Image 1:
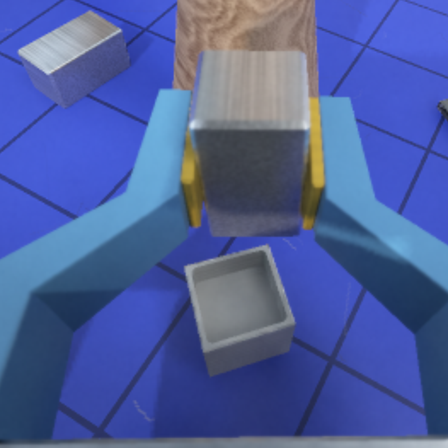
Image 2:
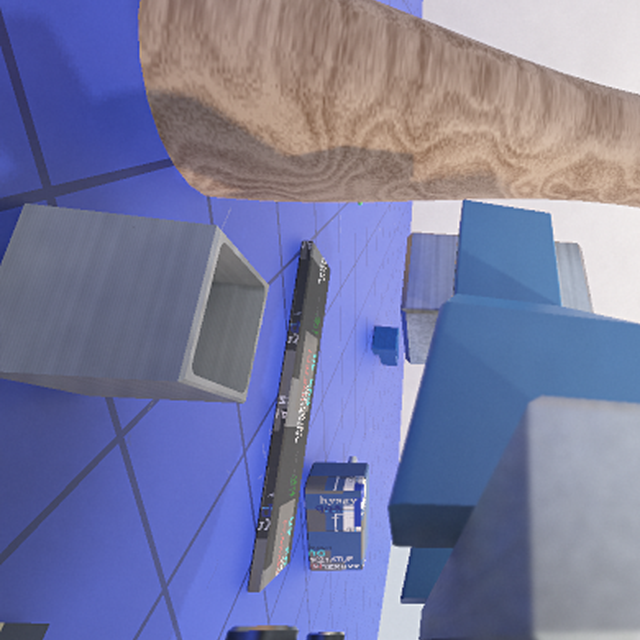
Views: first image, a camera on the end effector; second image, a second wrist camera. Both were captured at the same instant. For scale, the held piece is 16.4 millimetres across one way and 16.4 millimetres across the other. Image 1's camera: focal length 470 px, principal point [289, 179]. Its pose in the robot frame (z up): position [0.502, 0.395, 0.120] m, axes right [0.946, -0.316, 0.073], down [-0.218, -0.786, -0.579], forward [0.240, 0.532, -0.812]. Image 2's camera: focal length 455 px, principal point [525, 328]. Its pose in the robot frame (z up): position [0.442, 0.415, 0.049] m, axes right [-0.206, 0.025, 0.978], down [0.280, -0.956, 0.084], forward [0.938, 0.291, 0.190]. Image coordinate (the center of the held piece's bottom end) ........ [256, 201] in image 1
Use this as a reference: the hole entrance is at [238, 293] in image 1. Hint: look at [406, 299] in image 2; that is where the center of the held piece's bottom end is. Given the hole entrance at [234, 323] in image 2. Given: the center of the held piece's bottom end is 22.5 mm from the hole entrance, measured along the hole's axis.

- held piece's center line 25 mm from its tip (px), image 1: [252, 106]
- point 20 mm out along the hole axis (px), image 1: [236, 252]
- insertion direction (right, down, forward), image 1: [-0.07, 0.58, 0.81]
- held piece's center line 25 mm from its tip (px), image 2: [551, 305]
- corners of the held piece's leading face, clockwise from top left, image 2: [407, 237], [411, 292], [405, 359], [400, 309]
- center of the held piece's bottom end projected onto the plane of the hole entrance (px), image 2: [260, 286]
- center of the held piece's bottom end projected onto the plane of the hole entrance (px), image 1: [254, 254]

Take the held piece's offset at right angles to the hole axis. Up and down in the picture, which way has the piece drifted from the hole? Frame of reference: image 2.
Up

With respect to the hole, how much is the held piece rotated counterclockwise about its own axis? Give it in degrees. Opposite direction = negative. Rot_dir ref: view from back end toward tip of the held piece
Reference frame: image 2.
-17

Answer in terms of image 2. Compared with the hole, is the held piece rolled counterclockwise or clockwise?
clockwise

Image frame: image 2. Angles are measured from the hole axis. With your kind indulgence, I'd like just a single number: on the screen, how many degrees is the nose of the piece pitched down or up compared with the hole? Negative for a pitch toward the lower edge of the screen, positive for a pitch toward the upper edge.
-3°

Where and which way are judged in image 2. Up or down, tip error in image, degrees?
Down 3°

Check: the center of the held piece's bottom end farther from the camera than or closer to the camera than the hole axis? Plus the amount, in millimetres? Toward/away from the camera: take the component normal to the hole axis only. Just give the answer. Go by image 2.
farther, 8.3 mm

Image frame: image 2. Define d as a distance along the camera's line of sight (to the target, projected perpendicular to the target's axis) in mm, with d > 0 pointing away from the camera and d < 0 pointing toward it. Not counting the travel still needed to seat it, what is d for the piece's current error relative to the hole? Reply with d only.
8.3

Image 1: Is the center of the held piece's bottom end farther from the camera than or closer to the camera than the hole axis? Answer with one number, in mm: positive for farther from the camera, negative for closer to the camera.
9.4

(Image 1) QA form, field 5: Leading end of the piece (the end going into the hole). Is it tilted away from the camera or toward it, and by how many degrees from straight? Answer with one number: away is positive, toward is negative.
-2°
